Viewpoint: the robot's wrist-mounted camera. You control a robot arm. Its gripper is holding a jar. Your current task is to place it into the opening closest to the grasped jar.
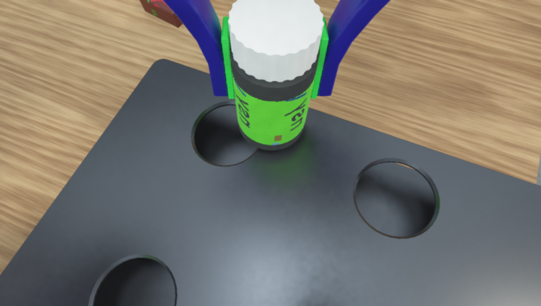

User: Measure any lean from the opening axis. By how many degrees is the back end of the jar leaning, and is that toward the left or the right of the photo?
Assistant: 6°, toward the right.

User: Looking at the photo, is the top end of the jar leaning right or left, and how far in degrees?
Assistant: Right, 6°

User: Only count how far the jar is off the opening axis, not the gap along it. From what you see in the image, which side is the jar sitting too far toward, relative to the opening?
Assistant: The right
